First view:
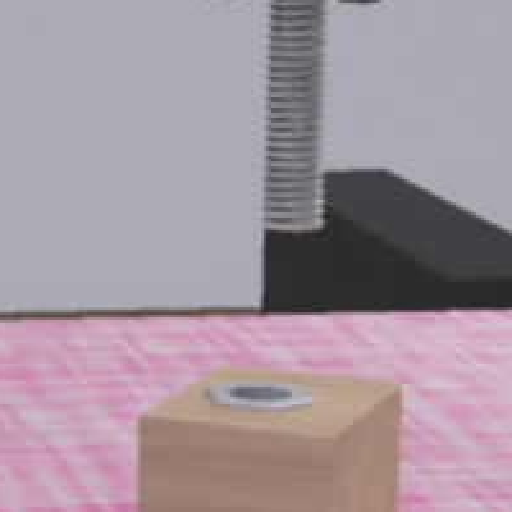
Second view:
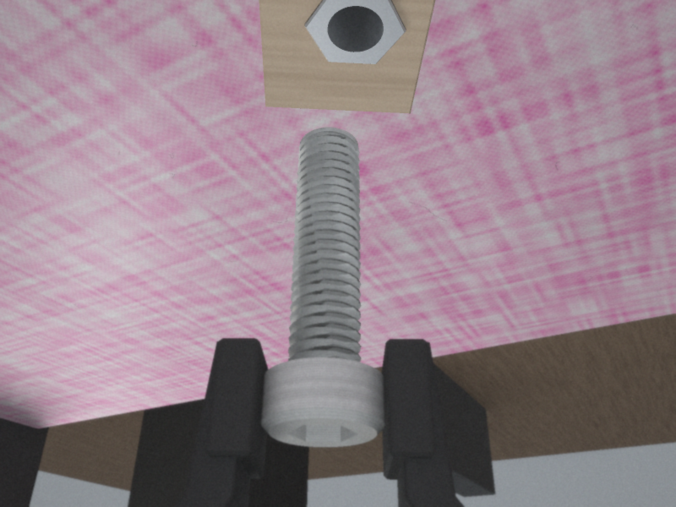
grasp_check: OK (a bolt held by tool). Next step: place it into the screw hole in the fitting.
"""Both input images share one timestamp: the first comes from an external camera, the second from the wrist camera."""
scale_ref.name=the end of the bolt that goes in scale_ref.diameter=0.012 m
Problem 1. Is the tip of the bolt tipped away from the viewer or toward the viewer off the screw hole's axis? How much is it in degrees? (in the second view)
0.0°

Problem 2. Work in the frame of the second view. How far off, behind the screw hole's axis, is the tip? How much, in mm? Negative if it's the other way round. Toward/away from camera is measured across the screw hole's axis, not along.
0.6

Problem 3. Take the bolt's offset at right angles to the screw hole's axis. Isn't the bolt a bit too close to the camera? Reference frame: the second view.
No

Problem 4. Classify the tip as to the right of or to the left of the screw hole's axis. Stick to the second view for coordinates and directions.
Left

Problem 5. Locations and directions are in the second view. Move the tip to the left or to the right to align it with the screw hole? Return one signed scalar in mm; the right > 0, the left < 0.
5.3

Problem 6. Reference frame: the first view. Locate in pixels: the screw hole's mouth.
(259, 393)

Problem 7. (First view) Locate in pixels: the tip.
(292, 226)

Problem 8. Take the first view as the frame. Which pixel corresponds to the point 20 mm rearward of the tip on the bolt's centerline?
(295, 122)

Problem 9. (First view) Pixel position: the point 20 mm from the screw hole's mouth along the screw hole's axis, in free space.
(262, 291)

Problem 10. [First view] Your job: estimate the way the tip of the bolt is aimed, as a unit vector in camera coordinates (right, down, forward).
[0.00, 0.99, 0.15]

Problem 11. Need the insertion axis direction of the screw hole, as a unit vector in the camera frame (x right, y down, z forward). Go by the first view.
[0.00, 0.99, 0.15]

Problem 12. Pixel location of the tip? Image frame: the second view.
(329, 146)

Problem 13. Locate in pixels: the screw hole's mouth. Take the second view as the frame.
(355, 29)

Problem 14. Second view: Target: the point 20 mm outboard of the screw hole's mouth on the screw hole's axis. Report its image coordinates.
(356, 95)

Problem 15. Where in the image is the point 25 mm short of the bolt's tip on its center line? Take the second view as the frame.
(326, 256)

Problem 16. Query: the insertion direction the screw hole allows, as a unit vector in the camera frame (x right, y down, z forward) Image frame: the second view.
[0.01, -0.86, 0.51]

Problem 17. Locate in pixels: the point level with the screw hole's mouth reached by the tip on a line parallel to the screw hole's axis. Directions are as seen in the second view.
(331, 32)

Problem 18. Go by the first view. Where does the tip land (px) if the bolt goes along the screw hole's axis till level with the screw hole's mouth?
(287, 394)
